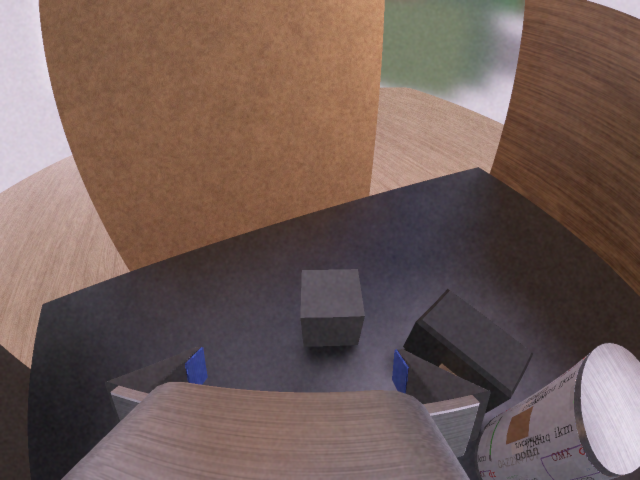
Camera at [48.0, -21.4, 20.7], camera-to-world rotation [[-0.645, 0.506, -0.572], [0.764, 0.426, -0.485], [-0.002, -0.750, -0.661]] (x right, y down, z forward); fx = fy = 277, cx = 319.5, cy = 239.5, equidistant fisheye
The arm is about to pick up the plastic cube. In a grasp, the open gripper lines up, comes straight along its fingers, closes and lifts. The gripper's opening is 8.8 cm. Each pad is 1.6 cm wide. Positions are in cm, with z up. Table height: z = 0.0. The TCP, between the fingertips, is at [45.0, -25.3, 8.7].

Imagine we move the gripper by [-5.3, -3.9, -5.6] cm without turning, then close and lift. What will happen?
It's held firmly, and lifts cleanly.

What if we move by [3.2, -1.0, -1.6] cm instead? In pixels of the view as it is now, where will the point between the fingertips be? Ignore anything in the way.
[240, 410]

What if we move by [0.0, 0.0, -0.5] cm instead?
[297, 372]
